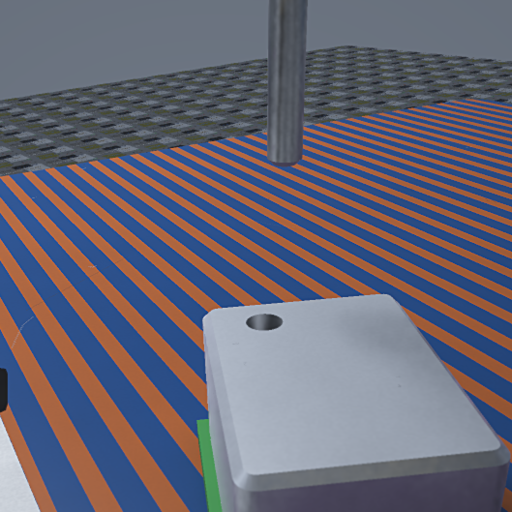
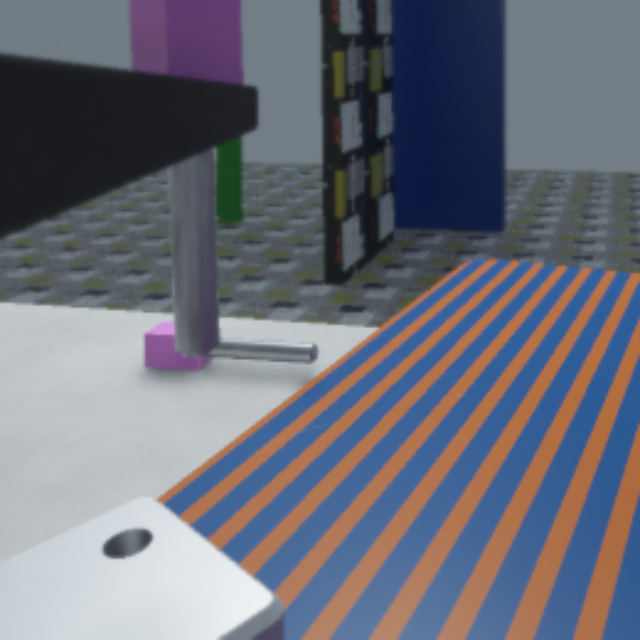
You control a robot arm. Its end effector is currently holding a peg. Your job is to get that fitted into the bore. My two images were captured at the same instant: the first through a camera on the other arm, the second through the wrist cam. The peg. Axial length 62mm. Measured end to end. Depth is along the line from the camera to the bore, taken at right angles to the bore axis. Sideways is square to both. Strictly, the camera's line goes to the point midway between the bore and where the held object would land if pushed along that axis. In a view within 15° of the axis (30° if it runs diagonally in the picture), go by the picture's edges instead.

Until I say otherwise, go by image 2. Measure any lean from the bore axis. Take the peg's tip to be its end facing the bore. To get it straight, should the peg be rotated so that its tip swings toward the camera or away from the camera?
Toward the camera
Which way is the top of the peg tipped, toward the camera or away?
toward
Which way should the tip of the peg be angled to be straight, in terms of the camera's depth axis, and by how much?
Toward the camera, 2°
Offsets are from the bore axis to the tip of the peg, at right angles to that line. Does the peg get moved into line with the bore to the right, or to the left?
left
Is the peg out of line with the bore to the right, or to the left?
right
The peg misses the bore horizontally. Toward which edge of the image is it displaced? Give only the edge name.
right
